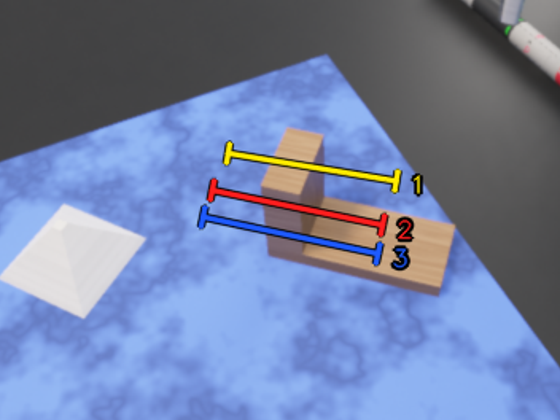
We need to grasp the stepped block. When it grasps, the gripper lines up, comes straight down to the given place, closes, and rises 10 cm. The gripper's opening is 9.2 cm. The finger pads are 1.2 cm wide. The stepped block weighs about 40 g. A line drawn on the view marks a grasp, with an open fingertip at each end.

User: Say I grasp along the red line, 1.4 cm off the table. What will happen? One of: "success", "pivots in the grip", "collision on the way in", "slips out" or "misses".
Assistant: success
